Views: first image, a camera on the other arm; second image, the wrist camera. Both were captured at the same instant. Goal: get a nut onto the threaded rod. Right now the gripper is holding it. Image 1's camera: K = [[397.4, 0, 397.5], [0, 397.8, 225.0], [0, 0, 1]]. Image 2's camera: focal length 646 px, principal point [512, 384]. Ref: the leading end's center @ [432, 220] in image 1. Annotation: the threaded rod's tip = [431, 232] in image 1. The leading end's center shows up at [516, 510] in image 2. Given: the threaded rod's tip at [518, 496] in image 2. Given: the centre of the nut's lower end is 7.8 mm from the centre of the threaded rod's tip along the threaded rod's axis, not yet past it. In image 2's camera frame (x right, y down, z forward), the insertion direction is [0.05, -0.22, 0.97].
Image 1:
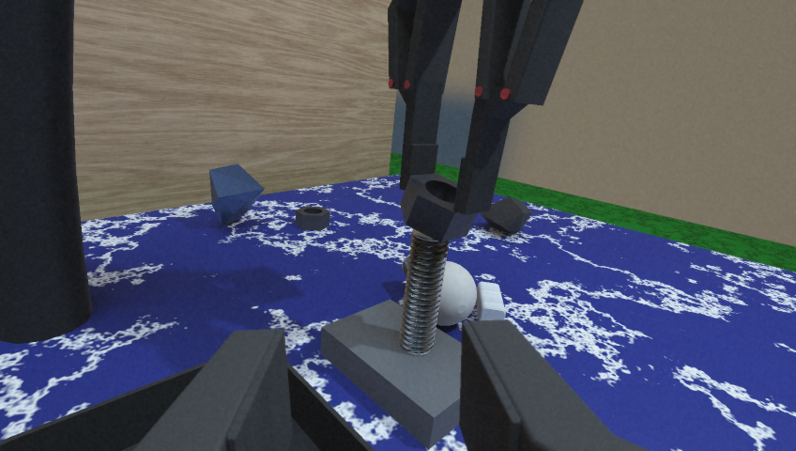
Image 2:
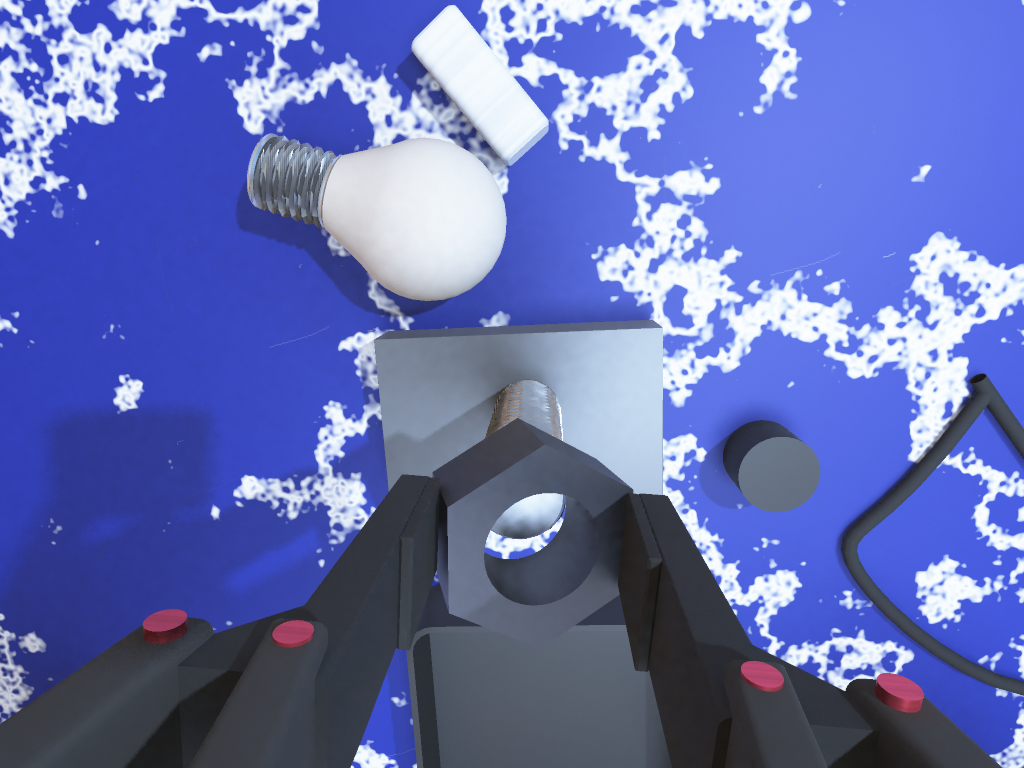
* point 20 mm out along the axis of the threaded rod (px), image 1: [435, 200]
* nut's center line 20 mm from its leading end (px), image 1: [444, 192]
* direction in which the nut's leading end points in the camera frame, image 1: [-0.31, 0.80, 0.52]
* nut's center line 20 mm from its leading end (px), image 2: [542, 549]
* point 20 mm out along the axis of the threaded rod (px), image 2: [513, 533]
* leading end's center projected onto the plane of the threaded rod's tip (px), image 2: [517, 497]
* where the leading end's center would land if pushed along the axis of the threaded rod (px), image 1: [430, 232]

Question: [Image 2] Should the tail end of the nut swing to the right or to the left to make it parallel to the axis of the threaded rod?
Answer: left

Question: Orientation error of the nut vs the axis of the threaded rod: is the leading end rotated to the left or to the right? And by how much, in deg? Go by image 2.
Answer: left, 18 degrees

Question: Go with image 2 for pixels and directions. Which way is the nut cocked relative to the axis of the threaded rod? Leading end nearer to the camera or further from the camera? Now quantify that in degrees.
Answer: further, 2 degrees

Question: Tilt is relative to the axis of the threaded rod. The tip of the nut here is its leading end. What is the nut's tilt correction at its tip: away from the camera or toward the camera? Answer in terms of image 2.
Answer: The tip needs 2° toward the camera.
